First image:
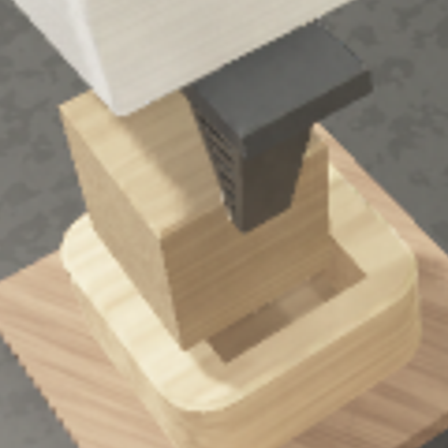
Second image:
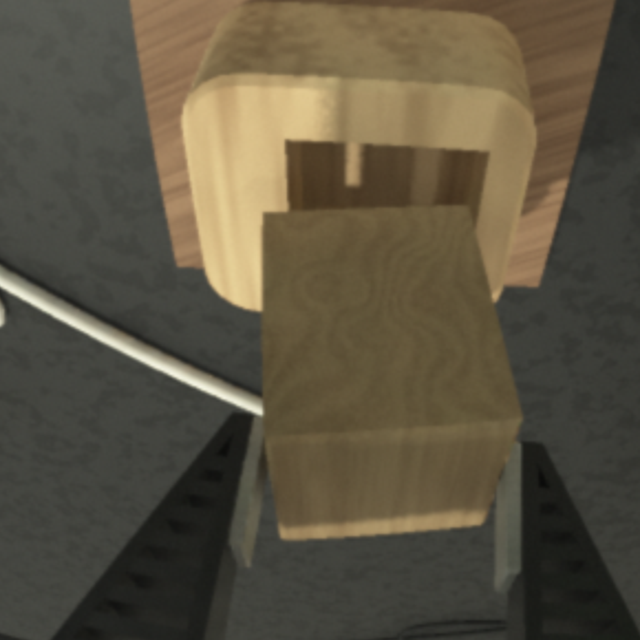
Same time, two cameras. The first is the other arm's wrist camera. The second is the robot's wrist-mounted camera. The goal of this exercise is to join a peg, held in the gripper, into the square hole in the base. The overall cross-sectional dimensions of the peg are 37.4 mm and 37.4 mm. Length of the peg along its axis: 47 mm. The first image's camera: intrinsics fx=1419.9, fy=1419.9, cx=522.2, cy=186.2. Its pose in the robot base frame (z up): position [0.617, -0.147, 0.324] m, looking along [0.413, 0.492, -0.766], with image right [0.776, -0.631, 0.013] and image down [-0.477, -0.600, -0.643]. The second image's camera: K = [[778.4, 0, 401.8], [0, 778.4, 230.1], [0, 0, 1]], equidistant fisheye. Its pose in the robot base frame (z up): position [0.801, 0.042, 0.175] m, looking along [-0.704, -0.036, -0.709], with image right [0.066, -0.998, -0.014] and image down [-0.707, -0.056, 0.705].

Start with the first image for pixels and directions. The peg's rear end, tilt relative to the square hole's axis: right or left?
right

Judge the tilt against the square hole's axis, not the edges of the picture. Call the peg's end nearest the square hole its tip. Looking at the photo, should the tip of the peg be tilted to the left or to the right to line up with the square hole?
To the right.

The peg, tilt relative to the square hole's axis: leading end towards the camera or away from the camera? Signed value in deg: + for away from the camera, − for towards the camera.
7

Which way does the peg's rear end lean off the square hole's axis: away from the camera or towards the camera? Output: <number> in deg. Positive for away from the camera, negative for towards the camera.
-7

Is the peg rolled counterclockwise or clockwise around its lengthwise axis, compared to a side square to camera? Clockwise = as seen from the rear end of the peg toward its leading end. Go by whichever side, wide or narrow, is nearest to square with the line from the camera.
counterclockwise

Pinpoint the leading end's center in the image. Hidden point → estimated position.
(212, 249)

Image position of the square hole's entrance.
(252, 265)

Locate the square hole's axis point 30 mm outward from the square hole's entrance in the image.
(233, 180)

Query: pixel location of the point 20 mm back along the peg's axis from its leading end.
(204, 199)

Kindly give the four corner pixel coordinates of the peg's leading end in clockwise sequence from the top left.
(99, 233), (237, 158), (324, 265), (185, 349)

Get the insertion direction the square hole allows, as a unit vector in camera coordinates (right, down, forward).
[-0.01, 0.64, 0.77]

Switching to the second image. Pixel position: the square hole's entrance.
(382, 219)

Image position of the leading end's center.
(362, 274)

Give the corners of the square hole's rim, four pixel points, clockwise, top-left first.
(284, 139), (490, 151), (465, 286), (291, 276)

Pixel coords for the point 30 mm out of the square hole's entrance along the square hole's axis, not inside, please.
(377, 340)

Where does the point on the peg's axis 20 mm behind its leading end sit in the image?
(372, 356)

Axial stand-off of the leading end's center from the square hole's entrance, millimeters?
8.6 mm

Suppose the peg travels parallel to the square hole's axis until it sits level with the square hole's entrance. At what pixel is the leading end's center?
(365, 243)

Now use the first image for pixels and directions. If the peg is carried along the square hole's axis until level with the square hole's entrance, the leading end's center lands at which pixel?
(218, 272)

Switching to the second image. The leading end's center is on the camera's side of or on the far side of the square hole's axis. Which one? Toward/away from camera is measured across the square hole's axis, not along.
far side

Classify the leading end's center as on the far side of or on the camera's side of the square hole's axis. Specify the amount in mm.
7.1 mm to the far side
